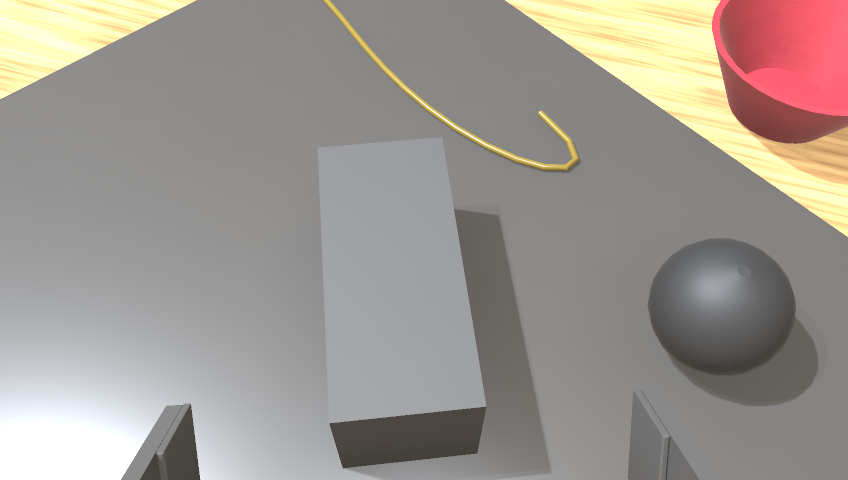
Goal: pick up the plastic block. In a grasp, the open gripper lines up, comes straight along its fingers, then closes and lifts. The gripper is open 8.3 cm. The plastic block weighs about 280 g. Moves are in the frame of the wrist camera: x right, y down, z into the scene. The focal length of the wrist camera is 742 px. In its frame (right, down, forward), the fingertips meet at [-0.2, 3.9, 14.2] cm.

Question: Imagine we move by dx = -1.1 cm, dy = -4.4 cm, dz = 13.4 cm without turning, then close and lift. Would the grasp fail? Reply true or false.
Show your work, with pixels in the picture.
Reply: Open fingertips: [277, 228] and [499, 222]
Their height above the table: 5.9 cm
Way in: clear.
Between the pads: nothing. They close 0.3 cm to the side of it.
Answer: true

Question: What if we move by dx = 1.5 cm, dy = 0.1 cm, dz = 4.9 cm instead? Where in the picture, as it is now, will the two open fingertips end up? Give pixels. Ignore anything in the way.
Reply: [314, 397] and [635, 387]

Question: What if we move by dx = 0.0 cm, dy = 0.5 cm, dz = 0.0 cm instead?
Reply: [196, 472] and [629, 458]

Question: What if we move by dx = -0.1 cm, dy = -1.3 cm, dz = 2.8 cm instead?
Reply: [230, 357] and [591, 346]

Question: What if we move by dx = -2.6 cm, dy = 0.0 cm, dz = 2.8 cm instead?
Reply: [121, 414] and [484, 402]
